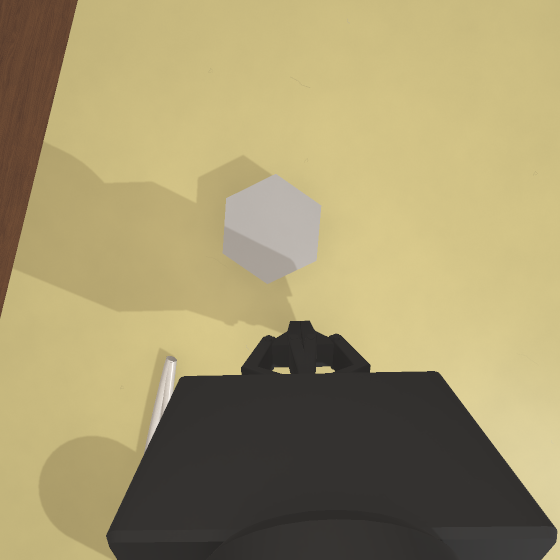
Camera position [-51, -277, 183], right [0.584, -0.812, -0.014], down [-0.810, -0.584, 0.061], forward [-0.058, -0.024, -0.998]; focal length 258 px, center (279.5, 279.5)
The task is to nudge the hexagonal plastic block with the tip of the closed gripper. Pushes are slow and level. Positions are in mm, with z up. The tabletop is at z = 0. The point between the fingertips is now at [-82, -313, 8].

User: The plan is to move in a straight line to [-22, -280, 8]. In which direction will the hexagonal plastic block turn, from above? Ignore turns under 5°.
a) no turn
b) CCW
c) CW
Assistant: b
